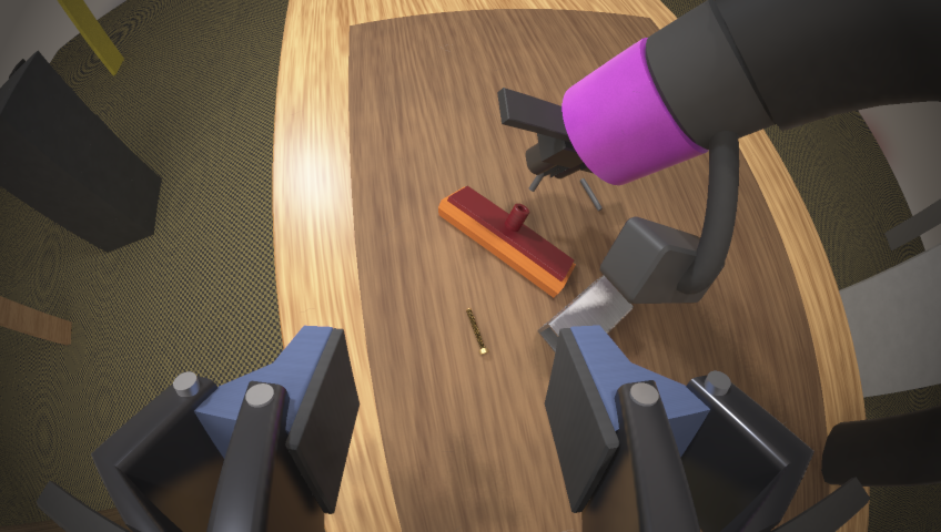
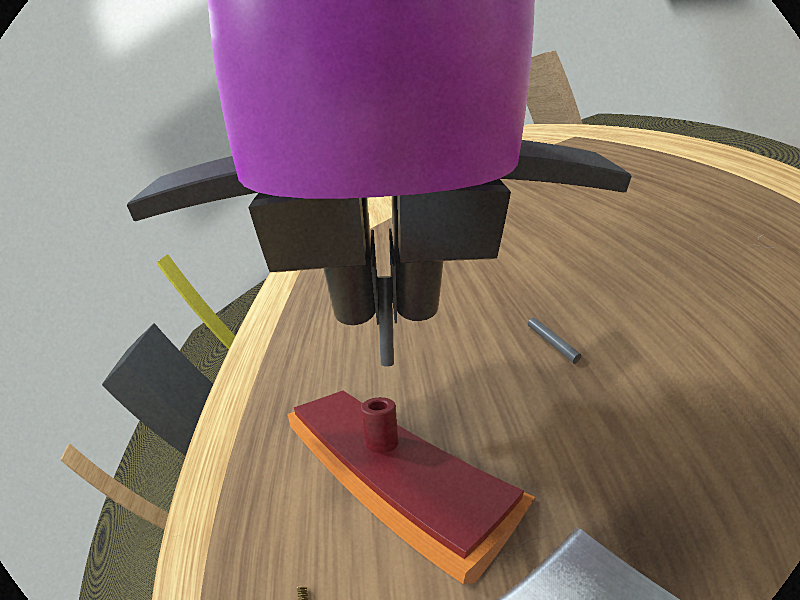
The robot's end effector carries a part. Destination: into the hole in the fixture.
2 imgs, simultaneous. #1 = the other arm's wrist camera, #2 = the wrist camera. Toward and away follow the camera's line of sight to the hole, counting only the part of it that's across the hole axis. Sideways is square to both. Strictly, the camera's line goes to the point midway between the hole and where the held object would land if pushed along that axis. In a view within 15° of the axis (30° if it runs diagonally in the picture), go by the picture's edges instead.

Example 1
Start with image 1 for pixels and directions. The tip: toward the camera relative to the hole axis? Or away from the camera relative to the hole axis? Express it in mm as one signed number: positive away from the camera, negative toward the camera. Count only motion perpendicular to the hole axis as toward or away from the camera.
+6.9
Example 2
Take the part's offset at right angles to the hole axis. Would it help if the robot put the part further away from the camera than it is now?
No
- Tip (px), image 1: (531, 189)
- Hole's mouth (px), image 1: (522, 208)
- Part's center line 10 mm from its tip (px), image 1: (538, 178)
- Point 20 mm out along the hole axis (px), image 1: (535, 185)
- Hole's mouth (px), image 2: (378, 405)
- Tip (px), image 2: (387, 363)
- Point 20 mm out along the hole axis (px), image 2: (373, 349)
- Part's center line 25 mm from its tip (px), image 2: (385, 289)
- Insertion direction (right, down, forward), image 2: [0.05, 0.98, 0.18]
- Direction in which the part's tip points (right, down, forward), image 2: [0.02, 0.98, 0.20]
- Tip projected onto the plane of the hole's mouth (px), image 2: (389, 396)
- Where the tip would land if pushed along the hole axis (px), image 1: (523, 203)
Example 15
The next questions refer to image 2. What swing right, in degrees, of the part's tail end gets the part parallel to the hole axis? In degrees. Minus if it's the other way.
-2
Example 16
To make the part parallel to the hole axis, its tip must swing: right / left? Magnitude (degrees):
Right, 2 deg
